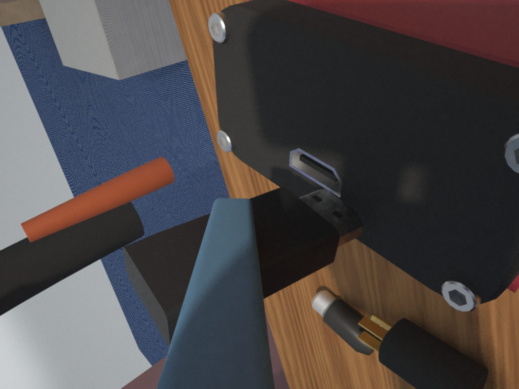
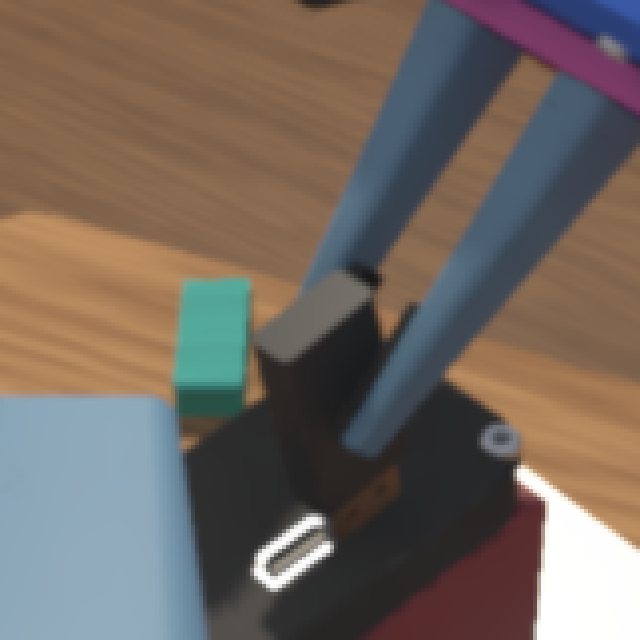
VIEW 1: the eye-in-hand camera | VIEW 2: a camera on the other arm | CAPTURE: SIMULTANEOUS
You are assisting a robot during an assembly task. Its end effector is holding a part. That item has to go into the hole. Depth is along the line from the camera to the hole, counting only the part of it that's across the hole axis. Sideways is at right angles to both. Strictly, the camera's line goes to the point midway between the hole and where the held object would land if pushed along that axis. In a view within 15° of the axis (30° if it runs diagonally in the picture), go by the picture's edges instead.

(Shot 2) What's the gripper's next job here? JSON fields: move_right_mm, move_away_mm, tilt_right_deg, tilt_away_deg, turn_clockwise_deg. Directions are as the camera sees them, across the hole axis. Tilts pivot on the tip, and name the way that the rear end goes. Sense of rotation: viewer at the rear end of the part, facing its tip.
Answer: {"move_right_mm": -9.9, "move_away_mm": -4.5, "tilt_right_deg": 8, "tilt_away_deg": 0, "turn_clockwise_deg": 0}
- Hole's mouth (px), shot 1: (314, 169)
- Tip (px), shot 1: (340, 208)
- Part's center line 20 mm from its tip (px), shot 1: (264, 241)
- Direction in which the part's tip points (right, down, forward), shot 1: [0.81, -0.30, 0.50]
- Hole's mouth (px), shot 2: (298, 549)
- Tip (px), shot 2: (359, 512)
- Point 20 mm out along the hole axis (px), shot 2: (292, 464)
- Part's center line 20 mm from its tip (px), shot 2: (339, 427)
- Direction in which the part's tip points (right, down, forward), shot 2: [0.21, 0.61, 0.76]
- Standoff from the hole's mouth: 3.0 mm
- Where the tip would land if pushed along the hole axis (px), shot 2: (360, 524)
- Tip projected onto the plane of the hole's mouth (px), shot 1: (348, 202)
